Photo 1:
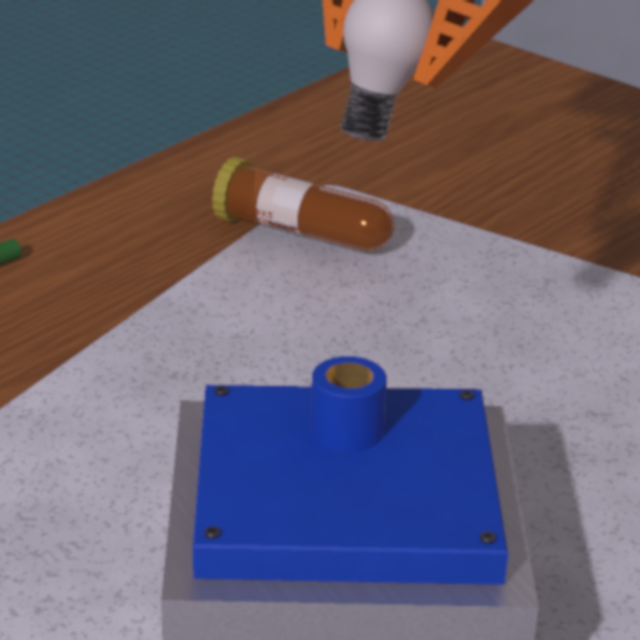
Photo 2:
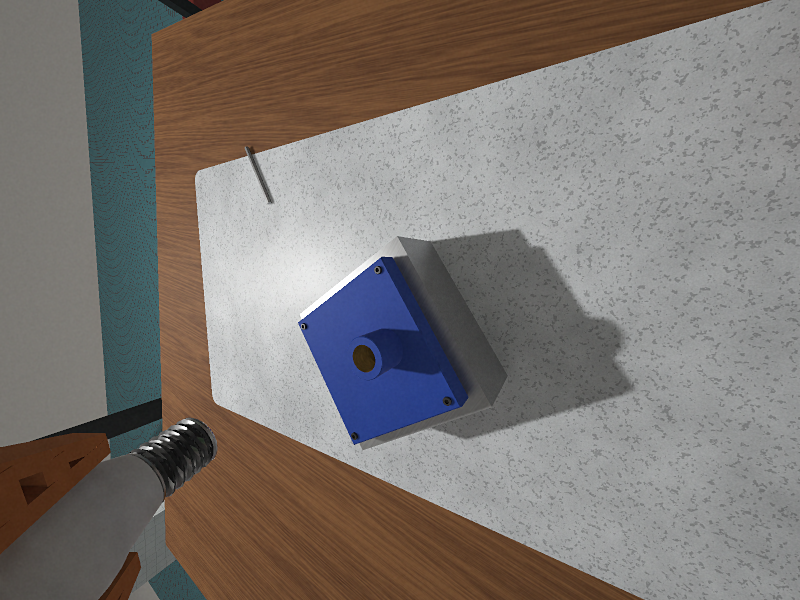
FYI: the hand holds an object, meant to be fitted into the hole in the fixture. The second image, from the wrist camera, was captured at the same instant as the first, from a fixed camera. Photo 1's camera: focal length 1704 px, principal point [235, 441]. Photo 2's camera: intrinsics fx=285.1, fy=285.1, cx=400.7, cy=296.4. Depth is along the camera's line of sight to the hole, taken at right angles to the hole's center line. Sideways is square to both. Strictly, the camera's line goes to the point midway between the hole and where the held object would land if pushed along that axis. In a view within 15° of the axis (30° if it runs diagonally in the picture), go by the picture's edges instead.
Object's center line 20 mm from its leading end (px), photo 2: [106, 506]
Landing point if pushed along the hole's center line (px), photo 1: [351, 366]
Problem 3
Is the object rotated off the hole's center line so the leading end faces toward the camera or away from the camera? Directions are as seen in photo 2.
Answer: Away
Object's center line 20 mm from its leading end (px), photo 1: [380, 64]
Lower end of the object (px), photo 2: [198, 439]
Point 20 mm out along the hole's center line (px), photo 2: [336, 371]
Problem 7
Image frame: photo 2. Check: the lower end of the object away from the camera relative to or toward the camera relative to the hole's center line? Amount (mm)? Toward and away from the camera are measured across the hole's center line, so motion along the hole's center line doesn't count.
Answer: Toward, 5.3 mm
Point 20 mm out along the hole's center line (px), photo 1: [352, 320]
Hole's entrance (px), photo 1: [349, 375]
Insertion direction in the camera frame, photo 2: [0.50, -0.10, 0.86]
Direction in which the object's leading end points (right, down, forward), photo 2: [0.27, -0.21, 0.94]
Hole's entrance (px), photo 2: [363, 358]
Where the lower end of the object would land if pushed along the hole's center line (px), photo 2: [371, 356]
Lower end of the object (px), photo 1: [362, 132]
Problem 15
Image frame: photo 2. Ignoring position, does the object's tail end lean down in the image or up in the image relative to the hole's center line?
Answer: Down
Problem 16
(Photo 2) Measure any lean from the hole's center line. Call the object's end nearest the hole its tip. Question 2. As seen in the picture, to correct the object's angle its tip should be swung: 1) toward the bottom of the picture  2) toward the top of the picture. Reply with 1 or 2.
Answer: 1
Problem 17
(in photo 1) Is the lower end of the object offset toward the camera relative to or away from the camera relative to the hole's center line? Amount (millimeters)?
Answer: Away, 5.3 mm
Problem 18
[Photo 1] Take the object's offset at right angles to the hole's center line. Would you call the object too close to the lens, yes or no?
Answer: No
